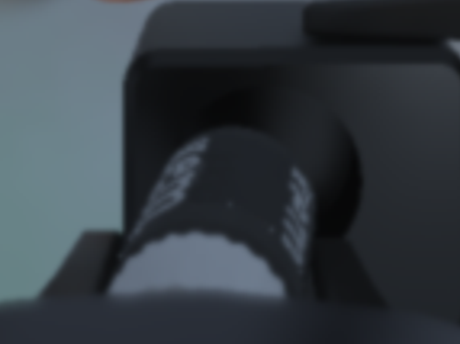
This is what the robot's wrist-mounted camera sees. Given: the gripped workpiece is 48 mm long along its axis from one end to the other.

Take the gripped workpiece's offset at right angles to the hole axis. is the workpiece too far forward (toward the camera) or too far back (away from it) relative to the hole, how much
too far forward, 1 mm
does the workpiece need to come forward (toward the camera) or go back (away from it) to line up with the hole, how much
back, 1 mm
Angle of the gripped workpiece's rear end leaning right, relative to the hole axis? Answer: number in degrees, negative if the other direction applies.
-7
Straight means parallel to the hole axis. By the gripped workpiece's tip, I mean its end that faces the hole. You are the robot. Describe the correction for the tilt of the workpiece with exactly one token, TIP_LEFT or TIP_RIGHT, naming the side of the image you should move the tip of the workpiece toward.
TIP_LEFT
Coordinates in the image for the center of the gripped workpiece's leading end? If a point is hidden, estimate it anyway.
(237, 199)
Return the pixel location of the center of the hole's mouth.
(266, 181)
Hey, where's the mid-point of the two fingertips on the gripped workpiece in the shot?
(215, 247)
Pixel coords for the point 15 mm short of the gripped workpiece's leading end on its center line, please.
(224, 244)
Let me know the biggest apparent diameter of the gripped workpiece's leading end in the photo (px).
131 px
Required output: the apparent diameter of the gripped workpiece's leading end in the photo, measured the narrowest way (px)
124 px
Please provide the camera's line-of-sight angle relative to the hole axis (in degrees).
22°
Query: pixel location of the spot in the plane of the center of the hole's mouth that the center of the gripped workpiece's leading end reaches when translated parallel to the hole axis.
(237, 178)
